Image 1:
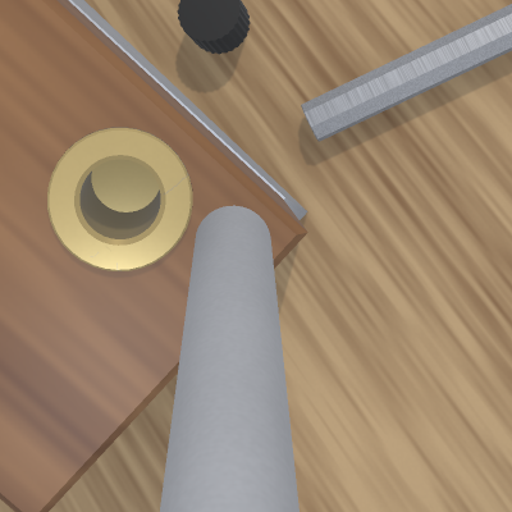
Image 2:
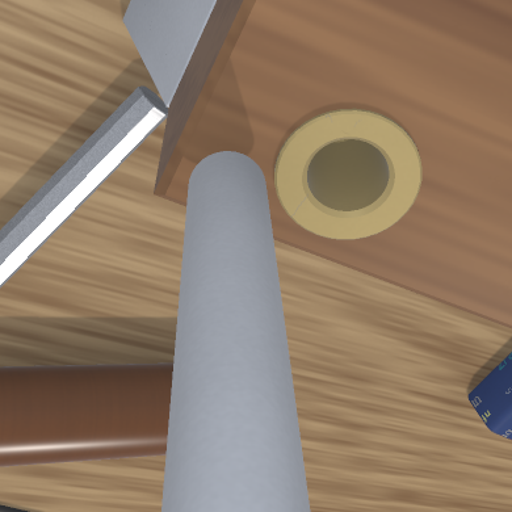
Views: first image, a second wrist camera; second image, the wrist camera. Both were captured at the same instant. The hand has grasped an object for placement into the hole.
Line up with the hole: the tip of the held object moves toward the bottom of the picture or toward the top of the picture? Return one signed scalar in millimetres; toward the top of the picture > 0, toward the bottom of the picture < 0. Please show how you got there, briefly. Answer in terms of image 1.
Tip at (233, 241), hole at (120, 200)
Gap along the axis ≈ 3.1 mm
Pushed straight in, it lands at (231, 237)
Its miss has a component of 38.8 px toward the bottom of the picture
Scale that way ≈ 5.84 px/mm
Offset = 38.8 / 5.84 = 6.6 mm
So: 6.6
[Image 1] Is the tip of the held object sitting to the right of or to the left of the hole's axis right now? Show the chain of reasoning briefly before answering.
Tip at (233, 241), hole at (120, 200)
Gap along the axis ≈ 3.1 mm
Pushed straight in, it lands at (231, 237)
Its miss has a component of 111.5 px right
Scale that way ≈ 5.9 px/mm
Offset = 111.5 / 5.9 = 18.9 mm
So: Right
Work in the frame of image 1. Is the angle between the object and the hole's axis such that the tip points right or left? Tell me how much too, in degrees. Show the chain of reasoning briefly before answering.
Tip at (233, 241)
50 mm back along its center line: (231, 398)
If it were straight, that would be at (266, 340)
The difference has a component of 35.1 px left
At about 8.88 px/mm, that's 35.1 / 8.88 = 4.0 mm
Its rear end leans asin(4.0 / 50) = 5° that way, so its tip points right
So: Right, 5°
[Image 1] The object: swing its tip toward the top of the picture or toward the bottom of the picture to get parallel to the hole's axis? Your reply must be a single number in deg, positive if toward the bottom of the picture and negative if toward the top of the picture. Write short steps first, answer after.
Tip at (233, 241)
50 mm back along its center line: (231, 398)
If it were straight, that would be at (266, 340)
The difference has a component of 58.7 px toward the bottom of the picture
At about 8.75 px/mm, that's 58.7 / 8.75 = 6.7 mm
Its rear end leans asin(6.7 / 50) = 8° that way, so its tip points toward the top of the picture
So: 8
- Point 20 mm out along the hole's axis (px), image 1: (113, 224)
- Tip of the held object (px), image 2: (227, 187)
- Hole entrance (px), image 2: (348, 178)
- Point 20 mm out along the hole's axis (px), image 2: (362, 247)
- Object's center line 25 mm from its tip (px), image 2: (229, 257)
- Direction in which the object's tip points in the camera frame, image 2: [-0.03, -0.22, 0.97]
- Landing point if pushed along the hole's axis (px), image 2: (227, 178)
